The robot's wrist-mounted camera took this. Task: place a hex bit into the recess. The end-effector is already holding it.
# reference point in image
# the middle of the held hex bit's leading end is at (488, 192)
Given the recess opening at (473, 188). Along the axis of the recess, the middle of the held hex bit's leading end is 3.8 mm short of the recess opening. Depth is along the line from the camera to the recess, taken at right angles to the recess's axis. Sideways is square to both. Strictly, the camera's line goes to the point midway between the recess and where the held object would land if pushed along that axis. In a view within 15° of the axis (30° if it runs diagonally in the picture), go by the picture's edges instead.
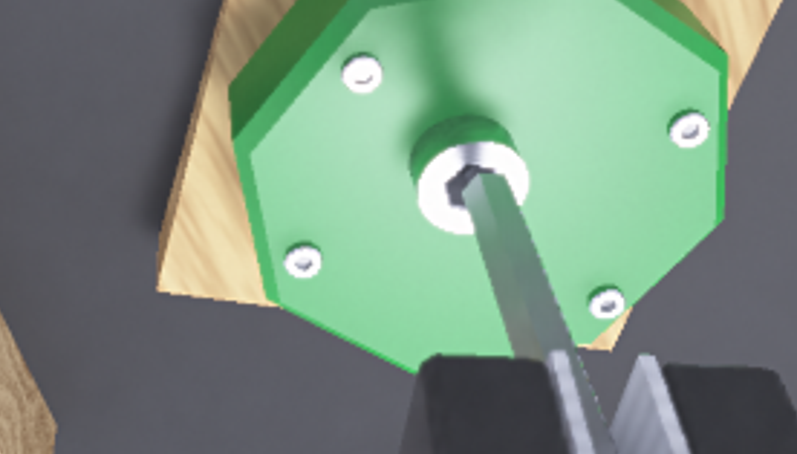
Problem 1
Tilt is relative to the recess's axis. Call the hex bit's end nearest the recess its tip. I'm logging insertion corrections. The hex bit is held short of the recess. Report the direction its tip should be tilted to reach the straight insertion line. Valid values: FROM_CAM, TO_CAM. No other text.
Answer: TO_CAM
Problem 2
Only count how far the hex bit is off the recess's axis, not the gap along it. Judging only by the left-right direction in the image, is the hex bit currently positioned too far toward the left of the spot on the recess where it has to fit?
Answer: No
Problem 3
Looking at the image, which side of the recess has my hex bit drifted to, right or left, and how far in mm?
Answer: Right, 1.4 mm
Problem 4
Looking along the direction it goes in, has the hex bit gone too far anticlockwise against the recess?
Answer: Yes
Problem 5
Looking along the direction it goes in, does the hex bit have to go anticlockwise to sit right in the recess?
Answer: No
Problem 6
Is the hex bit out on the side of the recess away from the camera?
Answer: No
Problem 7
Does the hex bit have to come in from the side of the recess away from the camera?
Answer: No
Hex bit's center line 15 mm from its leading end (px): (518, 277)
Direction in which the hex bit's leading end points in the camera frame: [-0.03, -0.41, 0.91]
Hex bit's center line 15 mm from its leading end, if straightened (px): (524, 285)
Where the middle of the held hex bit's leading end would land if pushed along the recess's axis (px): (479, 171)
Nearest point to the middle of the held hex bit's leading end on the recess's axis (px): (481, 209)
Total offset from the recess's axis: 2.4 mm
